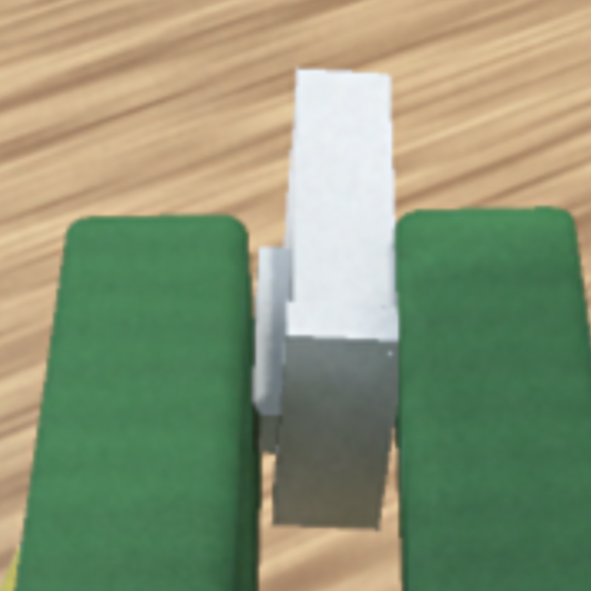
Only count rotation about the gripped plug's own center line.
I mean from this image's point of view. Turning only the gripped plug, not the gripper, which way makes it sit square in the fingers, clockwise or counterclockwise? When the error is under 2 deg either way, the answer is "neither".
counterclockwise

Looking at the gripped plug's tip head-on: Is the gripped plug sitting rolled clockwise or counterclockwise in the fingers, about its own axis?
counterclockwise

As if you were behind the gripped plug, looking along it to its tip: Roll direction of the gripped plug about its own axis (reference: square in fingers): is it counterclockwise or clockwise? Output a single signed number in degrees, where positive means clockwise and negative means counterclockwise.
+6
